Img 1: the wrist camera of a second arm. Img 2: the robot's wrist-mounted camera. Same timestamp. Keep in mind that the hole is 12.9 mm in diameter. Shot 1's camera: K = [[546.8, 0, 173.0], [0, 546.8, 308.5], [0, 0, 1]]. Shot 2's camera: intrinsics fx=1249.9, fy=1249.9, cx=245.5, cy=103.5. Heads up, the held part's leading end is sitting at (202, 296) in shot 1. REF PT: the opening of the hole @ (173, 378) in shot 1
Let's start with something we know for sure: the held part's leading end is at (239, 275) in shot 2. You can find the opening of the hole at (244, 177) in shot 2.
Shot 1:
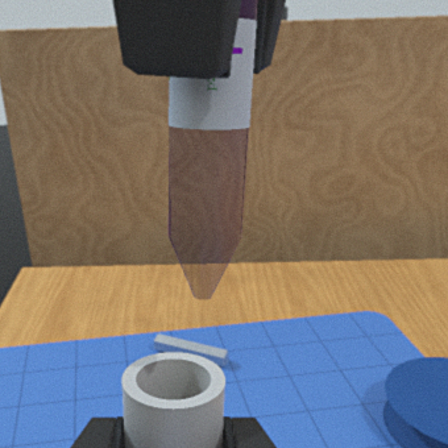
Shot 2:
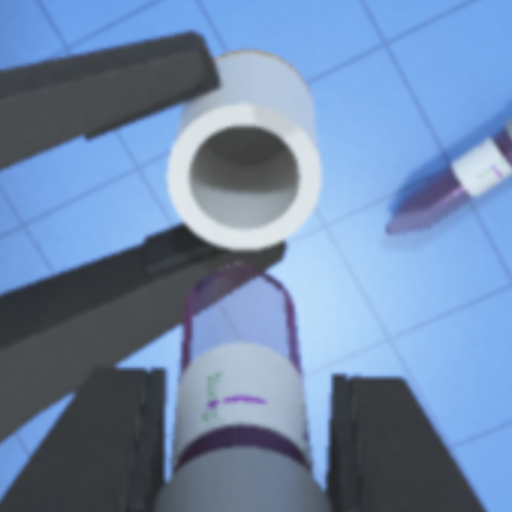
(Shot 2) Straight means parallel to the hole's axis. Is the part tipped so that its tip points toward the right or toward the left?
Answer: Its tip points toward the left.

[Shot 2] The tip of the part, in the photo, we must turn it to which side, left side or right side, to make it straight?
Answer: right

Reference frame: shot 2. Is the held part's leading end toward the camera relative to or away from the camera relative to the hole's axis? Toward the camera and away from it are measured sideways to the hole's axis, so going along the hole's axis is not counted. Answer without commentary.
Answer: Away

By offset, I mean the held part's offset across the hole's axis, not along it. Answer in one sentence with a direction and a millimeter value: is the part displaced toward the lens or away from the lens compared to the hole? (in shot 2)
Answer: It is displaced 4.9 mm away from the lens.

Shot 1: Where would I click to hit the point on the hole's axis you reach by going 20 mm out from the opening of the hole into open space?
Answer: (173, 268)

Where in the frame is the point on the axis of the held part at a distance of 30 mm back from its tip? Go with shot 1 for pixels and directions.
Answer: (210, 88)

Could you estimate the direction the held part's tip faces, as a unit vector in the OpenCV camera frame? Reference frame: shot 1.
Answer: [-0.01, 0.91, 0.41]

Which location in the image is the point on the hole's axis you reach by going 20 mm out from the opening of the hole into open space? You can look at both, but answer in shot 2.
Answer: (240, 246)

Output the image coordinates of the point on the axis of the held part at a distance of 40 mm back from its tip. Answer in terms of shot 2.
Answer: (242, 504)

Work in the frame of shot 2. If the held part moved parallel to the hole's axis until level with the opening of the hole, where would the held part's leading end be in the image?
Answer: (242, 217)

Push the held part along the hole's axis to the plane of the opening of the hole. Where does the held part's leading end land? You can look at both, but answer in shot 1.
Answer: (200, 384)

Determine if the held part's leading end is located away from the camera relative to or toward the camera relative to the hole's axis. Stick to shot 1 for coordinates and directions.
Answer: Toward

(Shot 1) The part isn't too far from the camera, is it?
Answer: No, it isn't.

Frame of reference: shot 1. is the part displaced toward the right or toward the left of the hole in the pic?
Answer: toward the right

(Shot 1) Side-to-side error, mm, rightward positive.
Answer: 4.6 mm
